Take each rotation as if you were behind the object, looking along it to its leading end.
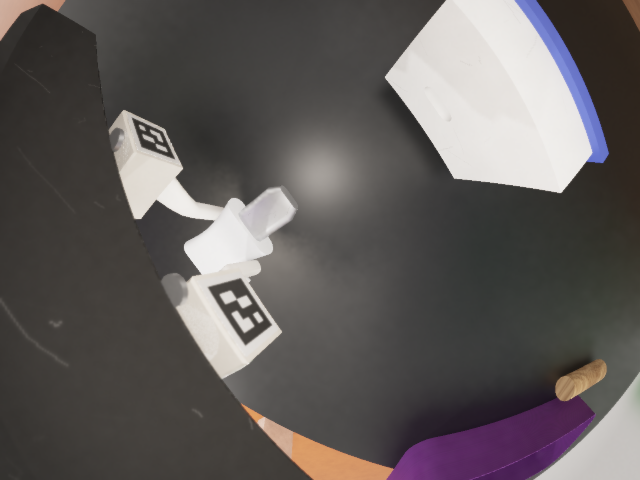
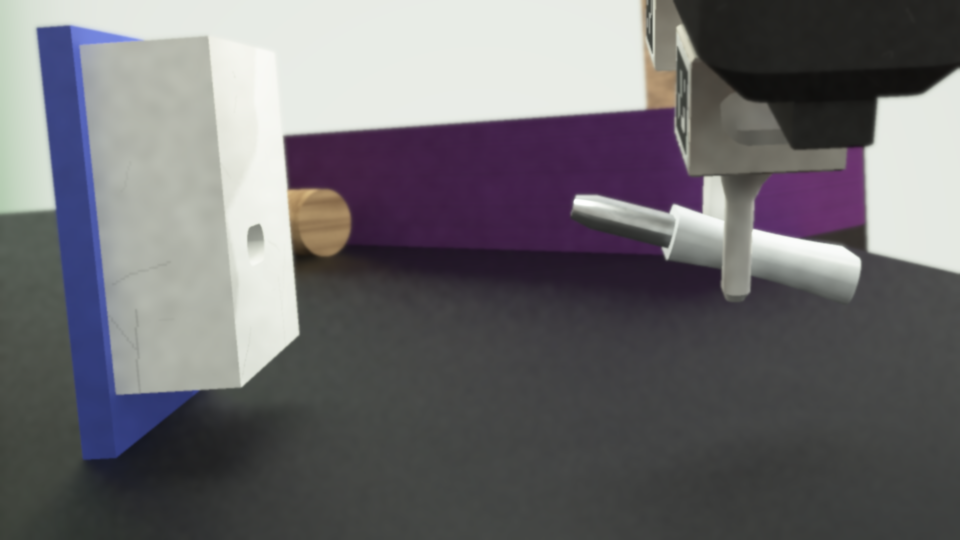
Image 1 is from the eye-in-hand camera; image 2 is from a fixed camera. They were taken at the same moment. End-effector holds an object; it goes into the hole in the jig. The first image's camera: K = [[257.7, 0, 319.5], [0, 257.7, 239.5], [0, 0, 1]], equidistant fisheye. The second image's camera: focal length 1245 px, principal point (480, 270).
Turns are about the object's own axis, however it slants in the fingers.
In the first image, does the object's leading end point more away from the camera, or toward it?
toward

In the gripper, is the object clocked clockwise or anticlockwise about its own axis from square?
clockwise
